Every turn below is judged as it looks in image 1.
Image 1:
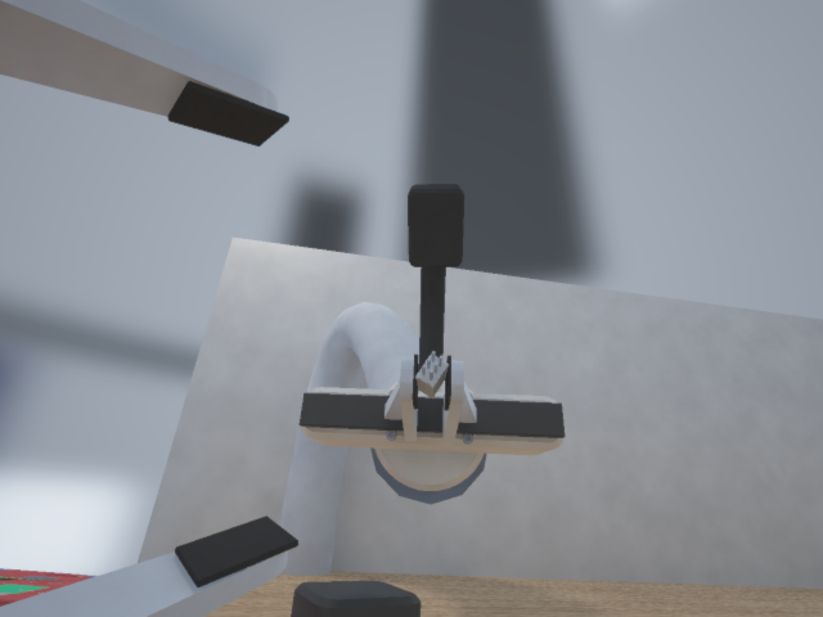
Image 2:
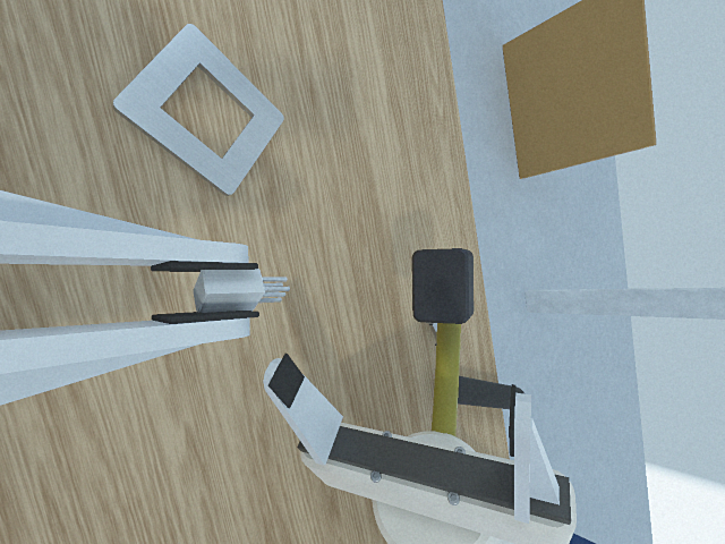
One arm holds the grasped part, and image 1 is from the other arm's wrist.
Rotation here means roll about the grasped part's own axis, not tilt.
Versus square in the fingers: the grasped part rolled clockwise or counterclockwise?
clockwise
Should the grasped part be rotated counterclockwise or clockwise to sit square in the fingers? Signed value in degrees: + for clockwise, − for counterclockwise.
-31
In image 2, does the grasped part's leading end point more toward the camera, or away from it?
away
